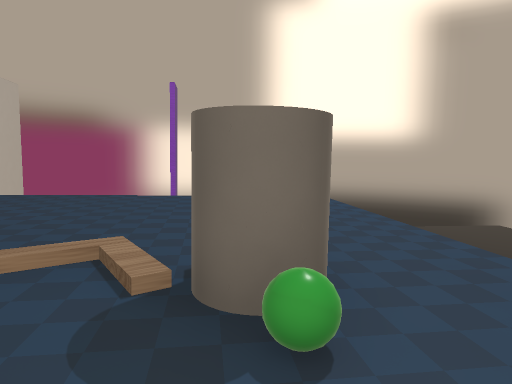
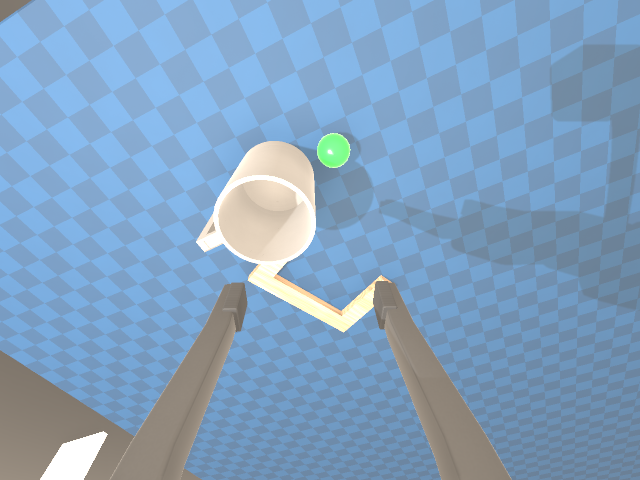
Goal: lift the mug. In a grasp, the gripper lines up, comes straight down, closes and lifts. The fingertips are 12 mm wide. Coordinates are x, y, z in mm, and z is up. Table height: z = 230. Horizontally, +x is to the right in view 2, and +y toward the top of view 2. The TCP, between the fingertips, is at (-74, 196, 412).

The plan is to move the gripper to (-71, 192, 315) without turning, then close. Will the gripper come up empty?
No.
